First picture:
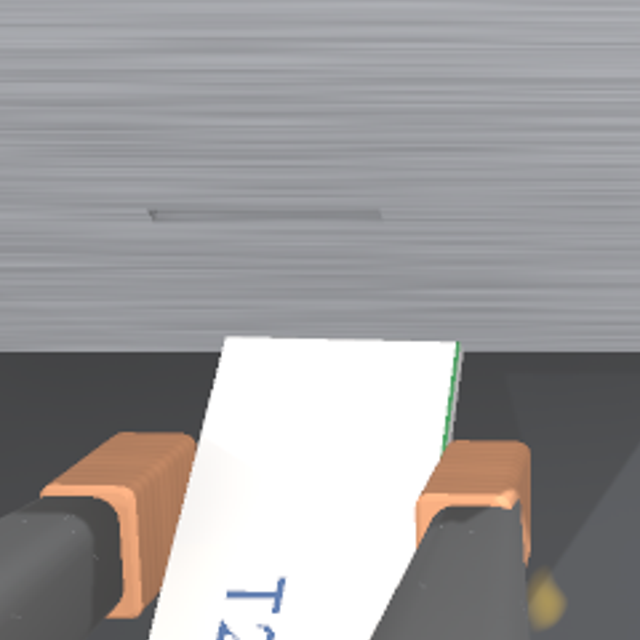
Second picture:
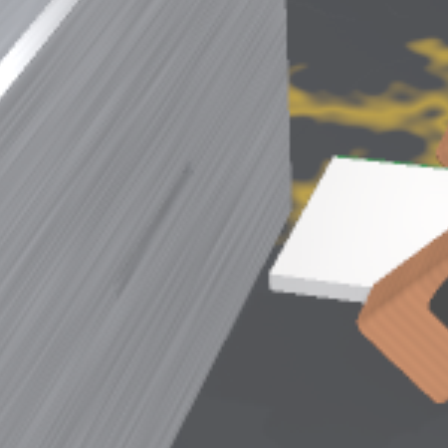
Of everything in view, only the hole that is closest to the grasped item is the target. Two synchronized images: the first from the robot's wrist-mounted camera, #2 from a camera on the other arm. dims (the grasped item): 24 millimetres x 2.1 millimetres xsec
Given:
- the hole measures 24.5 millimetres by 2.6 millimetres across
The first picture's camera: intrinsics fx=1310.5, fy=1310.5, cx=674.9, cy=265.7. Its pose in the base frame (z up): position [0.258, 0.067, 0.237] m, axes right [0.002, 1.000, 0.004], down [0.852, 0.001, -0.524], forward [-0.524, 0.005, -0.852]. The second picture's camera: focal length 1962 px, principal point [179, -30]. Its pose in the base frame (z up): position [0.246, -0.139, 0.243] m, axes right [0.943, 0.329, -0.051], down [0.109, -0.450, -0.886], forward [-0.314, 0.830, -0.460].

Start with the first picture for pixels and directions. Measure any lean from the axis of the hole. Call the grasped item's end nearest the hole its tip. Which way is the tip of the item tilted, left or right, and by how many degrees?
Right, 2 degrees
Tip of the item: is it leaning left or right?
Right.
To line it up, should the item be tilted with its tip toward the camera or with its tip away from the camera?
Tilt it 3° with its tip toward the camera.
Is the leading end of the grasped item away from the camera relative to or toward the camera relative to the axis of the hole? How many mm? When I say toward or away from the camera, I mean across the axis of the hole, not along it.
Away, 0.1 mm
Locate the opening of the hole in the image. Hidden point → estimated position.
[265, 216]
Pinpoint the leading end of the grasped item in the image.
[345, 343]
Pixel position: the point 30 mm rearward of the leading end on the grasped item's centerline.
[290, 628]
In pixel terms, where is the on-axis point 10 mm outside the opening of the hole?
[250, 297]
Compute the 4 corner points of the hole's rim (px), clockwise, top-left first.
[146, 209], [379, 209], [383, 223], [154, 222]
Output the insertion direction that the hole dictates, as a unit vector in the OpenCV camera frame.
[0.00, -0.85, 0.52]
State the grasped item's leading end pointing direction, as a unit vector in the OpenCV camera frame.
[0.02, -0.82, 0.57]
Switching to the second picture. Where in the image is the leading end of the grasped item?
[302, 219]
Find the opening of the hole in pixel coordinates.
[156, 225]
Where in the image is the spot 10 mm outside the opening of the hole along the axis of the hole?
[244, 239]
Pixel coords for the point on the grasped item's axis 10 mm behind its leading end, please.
[390, 230]
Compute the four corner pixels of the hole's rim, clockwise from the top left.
[192, 155], [193, 174], [116, 302], [115, 281]
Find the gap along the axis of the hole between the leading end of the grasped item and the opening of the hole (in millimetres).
13.6 mm
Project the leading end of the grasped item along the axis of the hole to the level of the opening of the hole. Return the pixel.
[186, 201]
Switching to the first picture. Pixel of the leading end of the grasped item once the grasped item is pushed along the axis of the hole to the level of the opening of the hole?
[361, 232]
